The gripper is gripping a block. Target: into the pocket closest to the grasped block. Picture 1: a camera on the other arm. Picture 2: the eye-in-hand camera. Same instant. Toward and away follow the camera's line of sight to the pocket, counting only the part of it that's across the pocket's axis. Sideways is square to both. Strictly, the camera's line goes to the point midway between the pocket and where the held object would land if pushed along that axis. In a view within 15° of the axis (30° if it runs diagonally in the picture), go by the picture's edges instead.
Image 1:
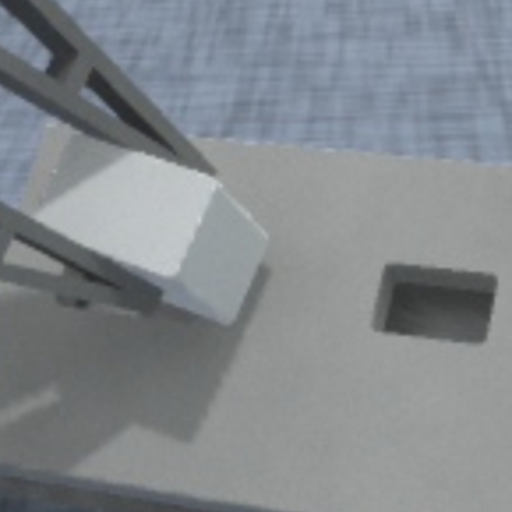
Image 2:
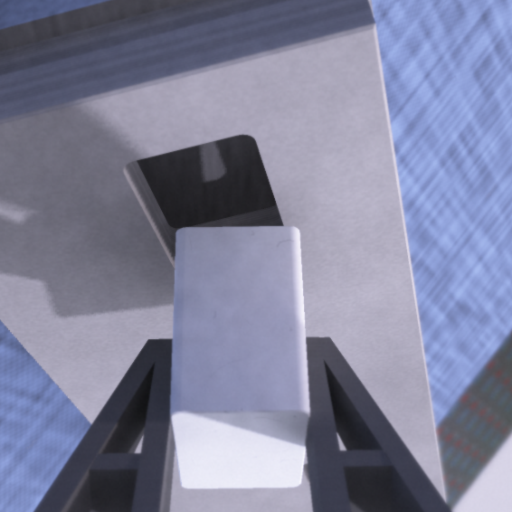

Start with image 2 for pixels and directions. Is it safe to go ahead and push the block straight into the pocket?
No. Tilt the block's rear end 7° right, pivoting on its leading end. Roll it 12° counterclockwise, as seen from its rear end. Move the block 2 mm left and 10 mm towards the camera. Then push it straight in.
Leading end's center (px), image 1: (183, 256)
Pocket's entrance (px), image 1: (137, 267)
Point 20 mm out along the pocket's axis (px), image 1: (91, 214)
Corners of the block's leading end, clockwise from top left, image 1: (137, 189), (272, 235), (232, 327), (97, 276)
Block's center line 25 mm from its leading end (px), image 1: (124, 205)
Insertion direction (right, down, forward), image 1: [0.24, 0.38, 0.89]
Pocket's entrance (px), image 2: (211, 208)
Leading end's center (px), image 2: (238, 276)
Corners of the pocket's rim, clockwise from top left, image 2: (119, 164), (252, 131), (290, 246), (176, 273)
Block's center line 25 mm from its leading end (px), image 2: (240, 446)
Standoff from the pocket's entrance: 5 mm
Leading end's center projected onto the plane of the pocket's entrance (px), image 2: (233, 246)
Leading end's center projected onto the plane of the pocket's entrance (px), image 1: (194, 269)
